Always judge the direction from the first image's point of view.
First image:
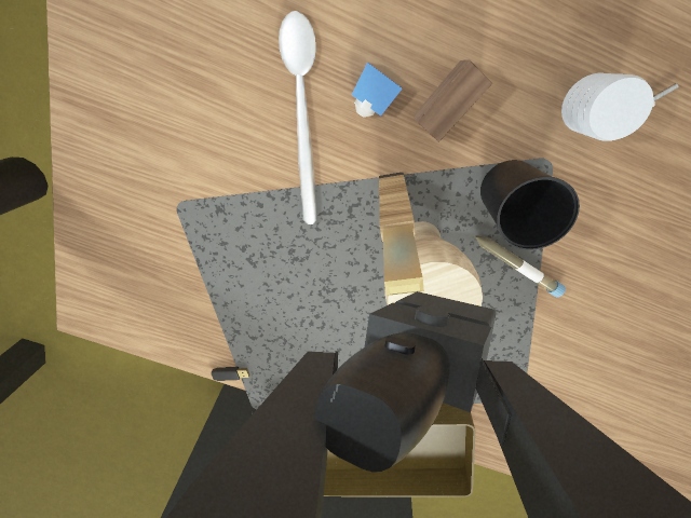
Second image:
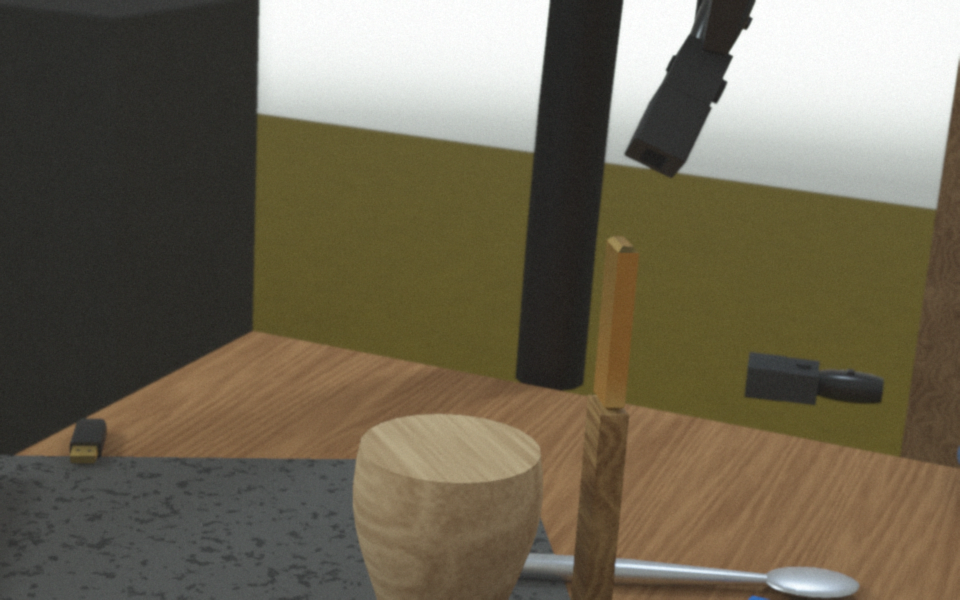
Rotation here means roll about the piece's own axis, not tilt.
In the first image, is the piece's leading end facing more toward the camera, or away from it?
Away
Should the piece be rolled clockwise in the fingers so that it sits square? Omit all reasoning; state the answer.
No
